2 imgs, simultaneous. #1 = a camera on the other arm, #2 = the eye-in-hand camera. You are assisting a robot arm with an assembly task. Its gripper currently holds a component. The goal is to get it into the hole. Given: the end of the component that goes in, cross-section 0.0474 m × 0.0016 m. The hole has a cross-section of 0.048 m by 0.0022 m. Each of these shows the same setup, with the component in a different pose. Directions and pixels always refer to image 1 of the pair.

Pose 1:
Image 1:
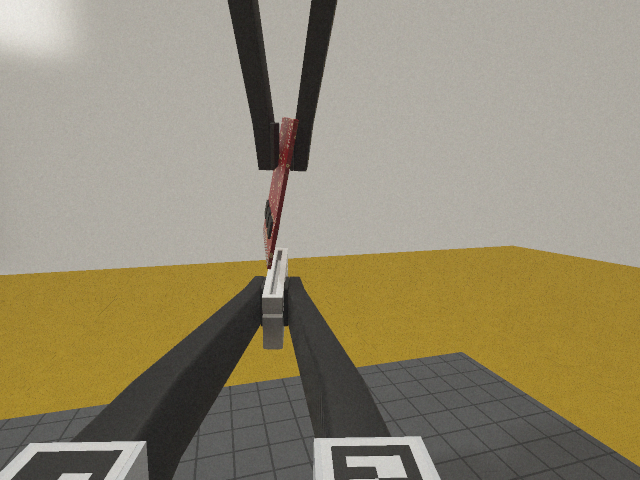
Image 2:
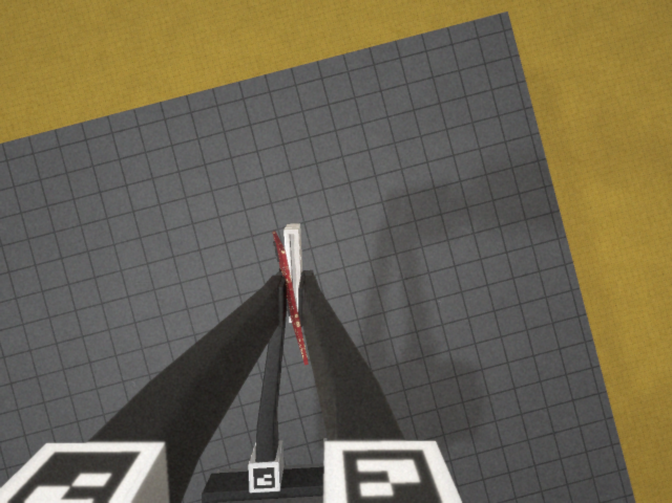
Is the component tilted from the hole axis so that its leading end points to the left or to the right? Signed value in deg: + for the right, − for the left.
-10.5

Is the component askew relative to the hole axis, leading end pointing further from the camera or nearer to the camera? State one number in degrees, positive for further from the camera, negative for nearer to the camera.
0.0

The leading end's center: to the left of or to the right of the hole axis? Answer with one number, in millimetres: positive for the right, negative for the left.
-4.6

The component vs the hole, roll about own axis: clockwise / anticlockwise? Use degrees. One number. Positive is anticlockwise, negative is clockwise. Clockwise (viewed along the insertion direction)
+7.8

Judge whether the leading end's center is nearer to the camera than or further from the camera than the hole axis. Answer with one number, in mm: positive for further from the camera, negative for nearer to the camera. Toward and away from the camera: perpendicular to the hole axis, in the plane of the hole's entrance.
+4.4

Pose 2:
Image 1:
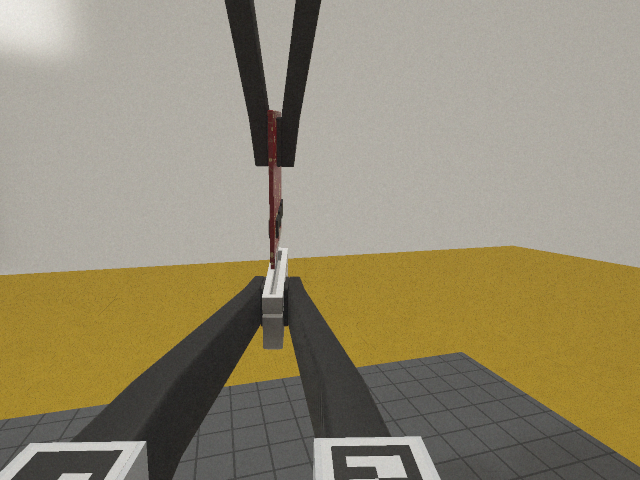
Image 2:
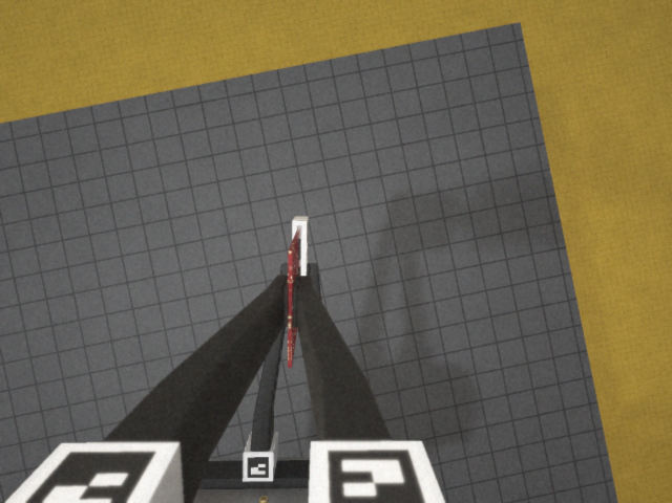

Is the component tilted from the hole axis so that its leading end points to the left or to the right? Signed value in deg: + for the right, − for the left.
0.0

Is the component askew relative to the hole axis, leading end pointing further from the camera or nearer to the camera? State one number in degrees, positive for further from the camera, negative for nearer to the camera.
0.0

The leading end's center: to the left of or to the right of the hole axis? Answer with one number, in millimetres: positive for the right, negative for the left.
0.0

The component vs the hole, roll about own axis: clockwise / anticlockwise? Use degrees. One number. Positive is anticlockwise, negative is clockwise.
0.0

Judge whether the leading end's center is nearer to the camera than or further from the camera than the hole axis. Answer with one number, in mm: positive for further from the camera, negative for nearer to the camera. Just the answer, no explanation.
0.0

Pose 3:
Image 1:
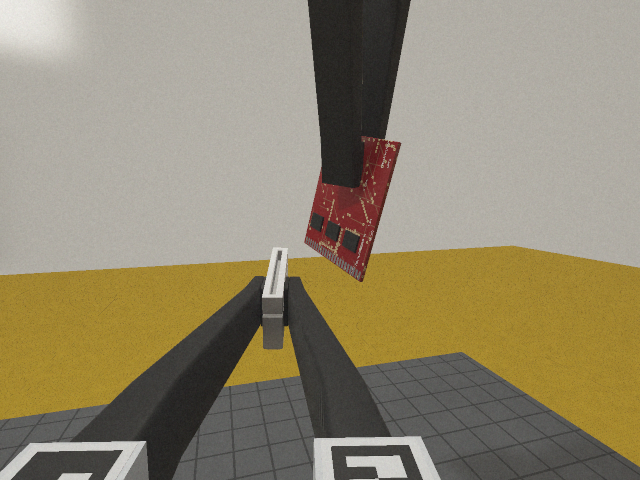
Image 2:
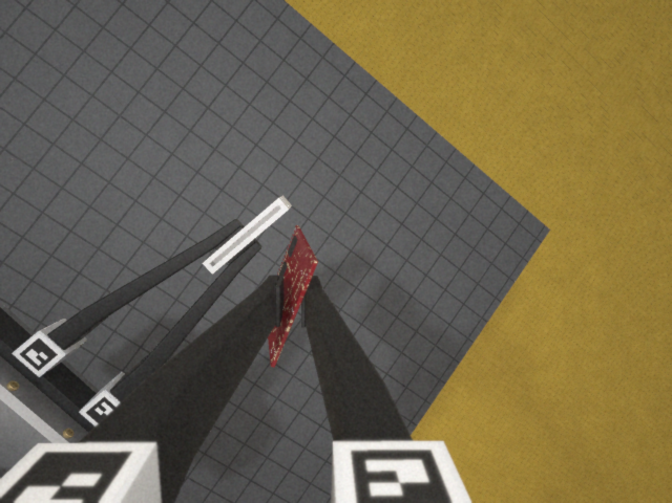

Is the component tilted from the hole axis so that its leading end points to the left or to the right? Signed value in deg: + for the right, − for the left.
-11.5

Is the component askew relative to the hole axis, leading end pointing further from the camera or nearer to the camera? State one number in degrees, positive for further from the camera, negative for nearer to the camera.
-4.1

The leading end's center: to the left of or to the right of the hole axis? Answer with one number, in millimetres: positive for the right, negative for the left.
+23.8

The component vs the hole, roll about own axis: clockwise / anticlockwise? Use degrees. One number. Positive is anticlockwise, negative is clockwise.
+28.3

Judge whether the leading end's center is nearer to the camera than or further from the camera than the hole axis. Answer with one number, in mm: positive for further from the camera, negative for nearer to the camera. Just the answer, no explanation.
+4.6

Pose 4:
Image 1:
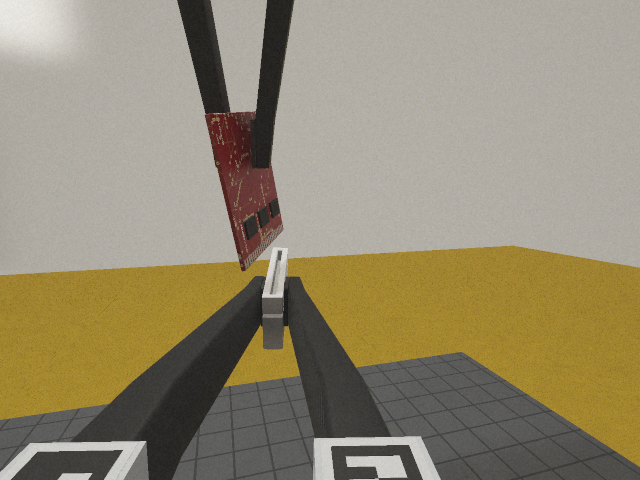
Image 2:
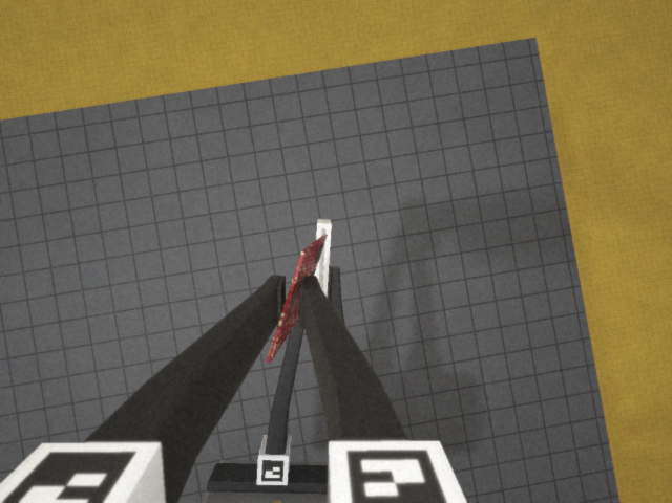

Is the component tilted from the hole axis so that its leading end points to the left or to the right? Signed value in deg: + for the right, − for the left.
+9.9

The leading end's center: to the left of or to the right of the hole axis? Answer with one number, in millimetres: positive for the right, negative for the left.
-4.8

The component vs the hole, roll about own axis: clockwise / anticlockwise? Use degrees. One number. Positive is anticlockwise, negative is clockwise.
-14.8

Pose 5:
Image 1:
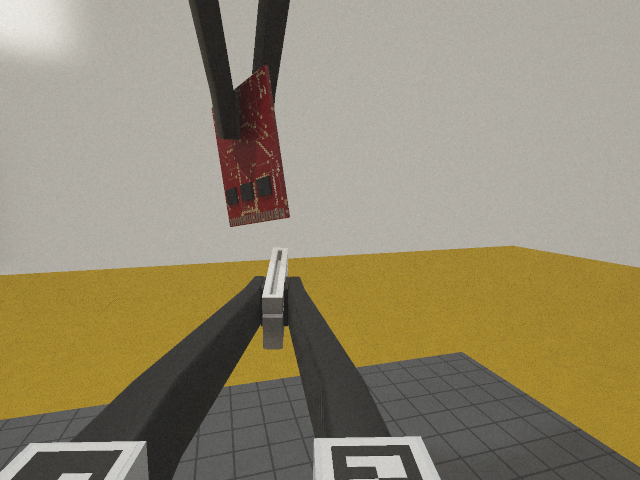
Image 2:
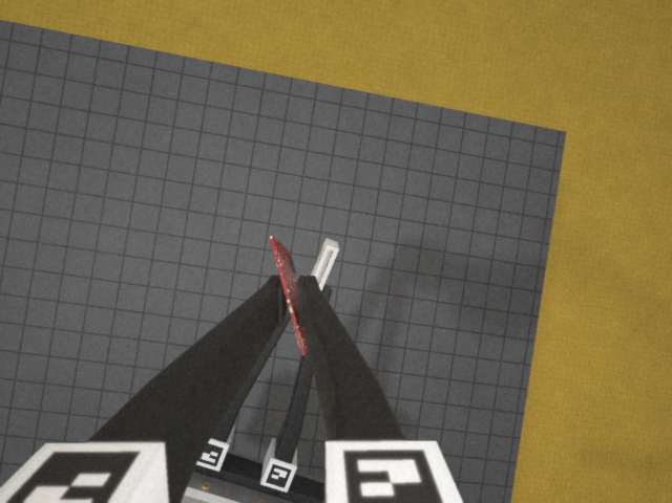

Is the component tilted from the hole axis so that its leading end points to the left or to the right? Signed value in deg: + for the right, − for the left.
+7.3

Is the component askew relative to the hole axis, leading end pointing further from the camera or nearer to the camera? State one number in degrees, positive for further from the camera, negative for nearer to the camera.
-17.0

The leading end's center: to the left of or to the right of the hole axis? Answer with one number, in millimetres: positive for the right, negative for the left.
-8.4

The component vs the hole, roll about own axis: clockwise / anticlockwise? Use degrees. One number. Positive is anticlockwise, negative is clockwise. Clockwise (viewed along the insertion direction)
+38.2

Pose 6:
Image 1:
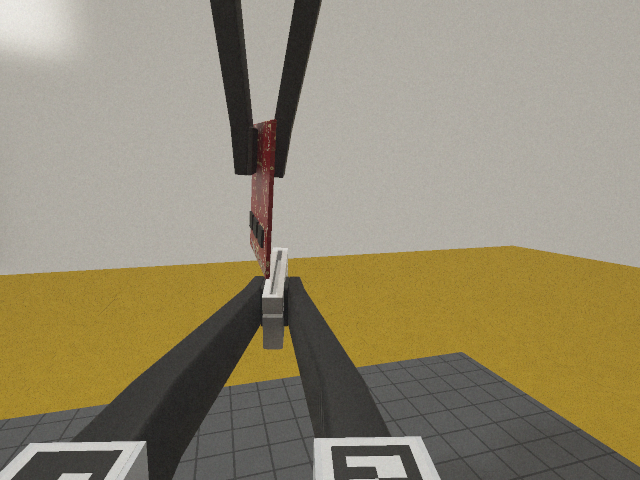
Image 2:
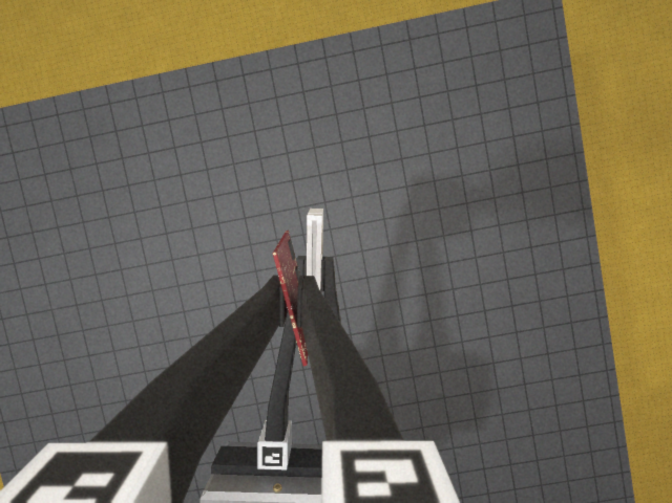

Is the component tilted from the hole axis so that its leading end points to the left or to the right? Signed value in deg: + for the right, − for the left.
-3.3

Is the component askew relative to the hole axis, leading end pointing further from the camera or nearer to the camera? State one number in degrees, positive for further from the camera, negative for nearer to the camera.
-4.1

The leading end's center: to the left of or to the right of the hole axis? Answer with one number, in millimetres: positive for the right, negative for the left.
-7.9

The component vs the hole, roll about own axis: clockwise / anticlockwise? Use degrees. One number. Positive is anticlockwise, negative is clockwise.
+14.5

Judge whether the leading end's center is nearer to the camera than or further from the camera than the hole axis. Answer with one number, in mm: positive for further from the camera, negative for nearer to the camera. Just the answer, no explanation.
-2.7
